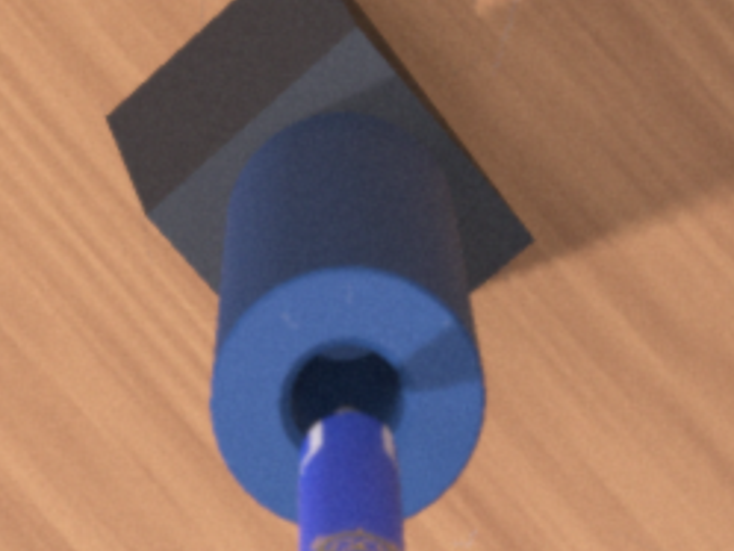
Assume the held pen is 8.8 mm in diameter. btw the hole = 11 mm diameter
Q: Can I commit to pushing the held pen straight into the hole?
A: Yes. It's lined up and straight, so slide it straight in.
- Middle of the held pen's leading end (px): (347, 408)
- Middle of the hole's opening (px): (347, 404)
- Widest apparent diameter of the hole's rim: 117 px
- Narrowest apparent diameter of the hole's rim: 111 px
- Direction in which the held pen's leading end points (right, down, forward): [0.05, -0.48, 0.88]
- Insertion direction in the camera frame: [0.05, -0.48, 0.87]
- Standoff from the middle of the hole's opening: 1.3 mm
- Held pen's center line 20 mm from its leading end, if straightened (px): (350, 480)
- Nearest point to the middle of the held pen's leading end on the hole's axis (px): (347, 408)
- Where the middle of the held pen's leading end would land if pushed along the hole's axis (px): (347, 404)
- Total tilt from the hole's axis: 0°
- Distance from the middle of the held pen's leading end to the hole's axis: 0.0 mm
